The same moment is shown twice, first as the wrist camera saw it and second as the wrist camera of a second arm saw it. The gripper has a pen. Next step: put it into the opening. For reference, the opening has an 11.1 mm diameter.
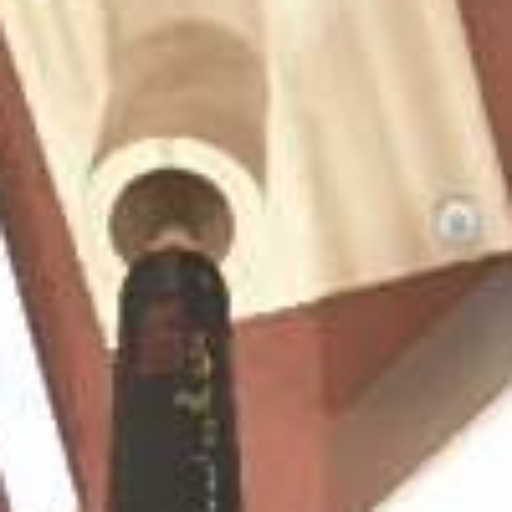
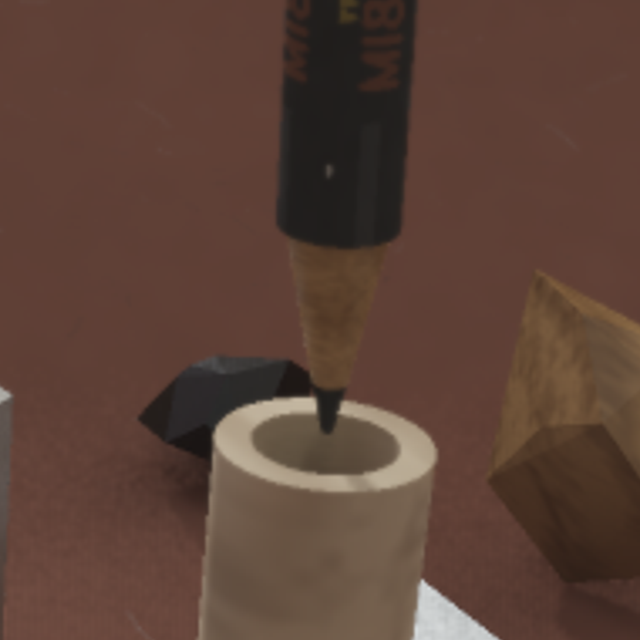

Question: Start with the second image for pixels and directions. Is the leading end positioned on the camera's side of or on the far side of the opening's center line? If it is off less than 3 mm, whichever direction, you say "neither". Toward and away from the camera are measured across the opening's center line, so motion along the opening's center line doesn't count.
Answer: neither

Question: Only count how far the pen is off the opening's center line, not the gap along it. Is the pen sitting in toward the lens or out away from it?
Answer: in

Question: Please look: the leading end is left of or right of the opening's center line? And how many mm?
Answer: 0.0 mm

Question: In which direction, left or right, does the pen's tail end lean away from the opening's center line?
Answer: left

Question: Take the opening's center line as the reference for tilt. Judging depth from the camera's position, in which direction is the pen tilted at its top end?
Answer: Toward the camera's position

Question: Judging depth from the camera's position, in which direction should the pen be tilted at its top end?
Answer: Away from the camera's position

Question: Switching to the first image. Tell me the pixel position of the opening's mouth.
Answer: [171, 226]

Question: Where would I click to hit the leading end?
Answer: [174, 225]

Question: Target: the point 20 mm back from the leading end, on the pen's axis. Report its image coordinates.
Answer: [174, 317]

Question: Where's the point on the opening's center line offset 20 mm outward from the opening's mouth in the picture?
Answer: [157, 324]

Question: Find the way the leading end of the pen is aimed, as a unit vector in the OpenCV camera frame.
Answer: [0.00, -0.28, 0.96]

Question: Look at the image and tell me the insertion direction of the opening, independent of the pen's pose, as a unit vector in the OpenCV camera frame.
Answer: [0.05, -0.30, 0.95]

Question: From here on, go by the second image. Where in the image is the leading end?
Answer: [327, 431]

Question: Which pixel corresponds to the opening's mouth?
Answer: [326, 442]

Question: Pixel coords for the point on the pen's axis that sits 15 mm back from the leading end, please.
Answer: [338, 241]

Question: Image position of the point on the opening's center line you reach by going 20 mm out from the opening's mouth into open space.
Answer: [352, 185]

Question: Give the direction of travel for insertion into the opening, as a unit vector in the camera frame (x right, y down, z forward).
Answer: [-0.14, 0.91, 0.38]

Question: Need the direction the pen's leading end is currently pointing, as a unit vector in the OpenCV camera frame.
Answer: [-0.11, 0.90, 0.43]

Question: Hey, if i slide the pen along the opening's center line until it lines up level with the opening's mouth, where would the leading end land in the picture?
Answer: [325, 446]

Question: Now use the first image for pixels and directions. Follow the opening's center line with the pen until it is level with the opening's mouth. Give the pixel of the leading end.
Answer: [174, 219]

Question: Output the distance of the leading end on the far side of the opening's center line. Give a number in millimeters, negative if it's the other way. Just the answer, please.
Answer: -0.7
